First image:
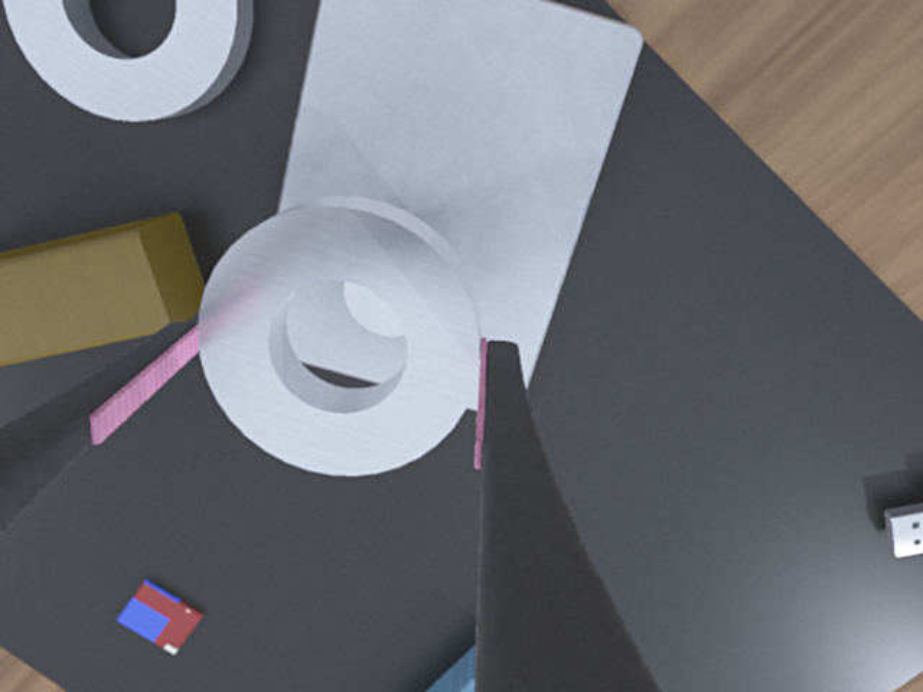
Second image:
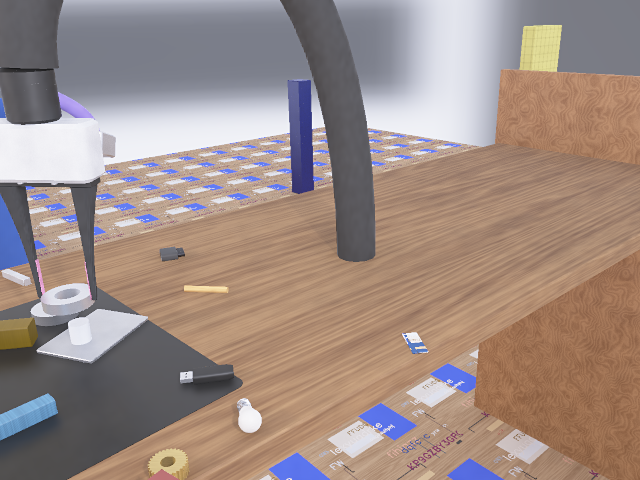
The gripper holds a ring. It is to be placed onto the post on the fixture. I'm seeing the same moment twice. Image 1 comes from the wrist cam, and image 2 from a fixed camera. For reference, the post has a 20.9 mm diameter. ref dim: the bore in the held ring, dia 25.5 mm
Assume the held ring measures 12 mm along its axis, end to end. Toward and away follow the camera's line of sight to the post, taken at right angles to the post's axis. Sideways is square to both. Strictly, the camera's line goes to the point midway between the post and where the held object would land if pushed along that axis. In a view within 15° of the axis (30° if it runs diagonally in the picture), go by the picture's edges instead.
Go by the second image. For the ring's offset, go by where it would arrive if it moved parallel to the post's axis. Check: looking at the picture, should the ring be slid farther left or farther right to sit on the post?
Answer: Farther right
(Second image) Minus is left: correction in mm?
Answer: 5.1 mm
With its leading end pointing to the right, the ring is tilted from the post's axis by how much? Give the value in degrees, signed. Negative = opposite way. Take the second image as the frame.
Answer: +1
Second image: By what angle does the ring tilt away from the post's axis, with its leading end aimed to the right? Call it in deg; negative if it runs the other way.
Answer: +1
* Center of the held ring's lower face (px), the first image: (350, 328)
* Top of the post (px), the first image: (390, 291)
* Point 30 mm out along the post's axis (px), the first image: (369, 334)
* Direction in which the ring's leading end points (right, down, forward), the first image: [0.07, -0.33, 0.94]
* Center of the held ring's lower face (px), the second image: (69, 304)
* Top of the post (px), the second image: (78, 322)
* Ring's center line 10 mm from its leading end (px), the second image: (67, 295)
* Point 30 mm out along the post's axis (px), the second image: (73, 296)
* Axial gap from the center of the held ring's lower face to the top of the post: 22.0 mm
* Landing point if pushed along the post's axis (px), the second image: (73, 322)
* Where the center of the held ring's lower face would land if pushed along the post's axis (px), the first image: (368, 297)
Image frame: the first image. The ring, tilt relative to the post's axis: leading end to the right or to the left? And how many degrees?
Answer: 1° right
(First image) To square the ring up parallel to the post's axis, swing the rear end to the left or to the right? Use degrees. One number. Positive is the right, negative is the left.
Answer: +1
